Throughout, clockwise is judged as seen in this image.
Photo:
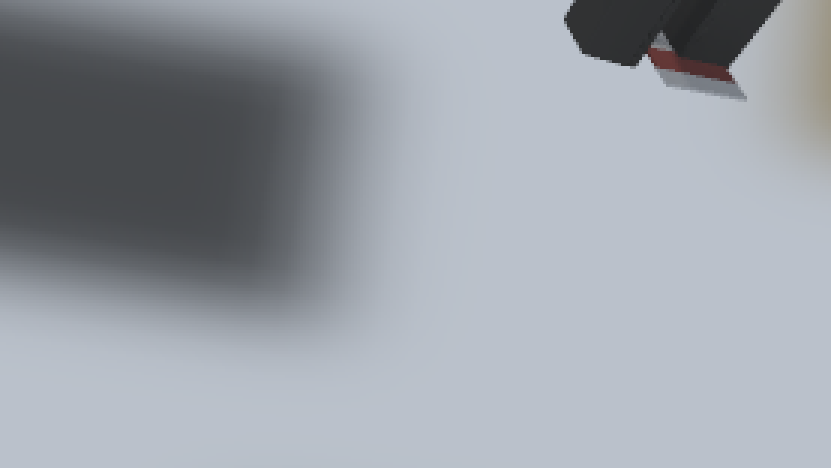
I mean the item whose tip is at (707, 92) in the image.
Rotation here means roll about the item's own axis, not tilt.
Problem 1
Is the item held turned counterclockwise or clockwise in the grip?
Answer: Counterclockwise
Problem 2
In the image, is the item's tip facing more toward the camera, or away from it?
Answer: Toward
